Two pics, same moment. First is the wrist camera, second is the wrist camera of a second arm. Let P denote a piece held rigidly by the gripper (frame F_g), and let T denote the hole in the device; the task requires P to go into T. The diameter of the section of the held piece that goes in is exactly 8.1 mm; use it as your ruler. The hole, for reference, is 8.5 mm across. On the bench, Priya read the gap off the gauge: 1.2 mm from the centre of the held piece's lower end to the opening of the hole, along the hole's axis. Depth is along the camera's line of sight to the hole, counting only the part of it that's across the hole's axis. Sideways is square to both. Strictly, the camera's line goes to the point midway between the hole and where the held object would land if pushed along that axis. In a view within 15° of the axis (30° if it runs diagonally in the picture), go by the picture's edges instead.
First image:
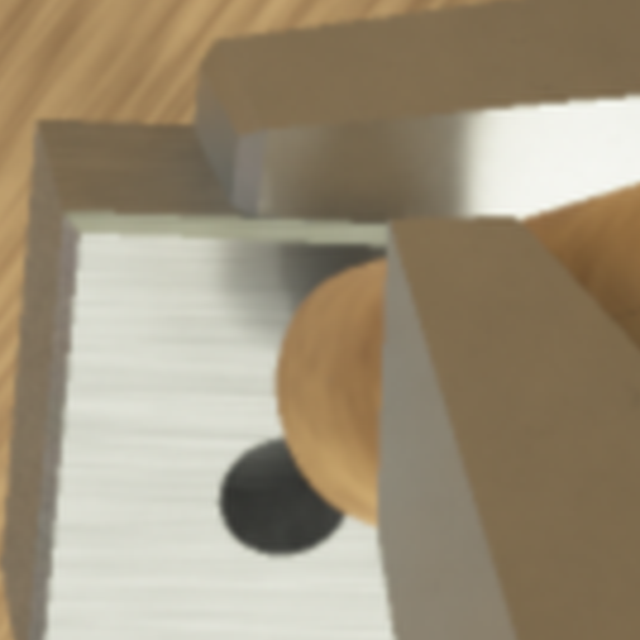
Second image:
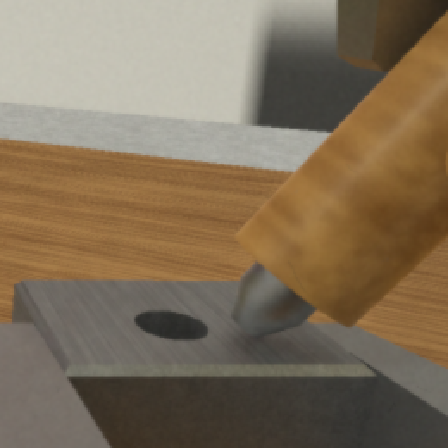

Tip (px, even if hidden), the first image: (348, 403)
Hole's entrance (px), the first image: (284, 497)
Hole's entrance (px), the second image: (171, 325)
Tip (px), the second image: (244, 326)
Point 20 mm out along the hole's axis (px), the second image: (190, 165)
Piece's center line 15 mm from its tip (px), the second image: (339, 231)
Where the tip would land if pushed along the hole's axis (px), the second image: (242, 335)
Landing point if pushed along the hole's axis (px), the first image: (343, 393)
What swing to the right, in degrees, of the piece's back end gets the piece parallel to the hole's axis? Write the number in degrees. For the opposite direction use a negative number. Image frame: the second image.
-32.8
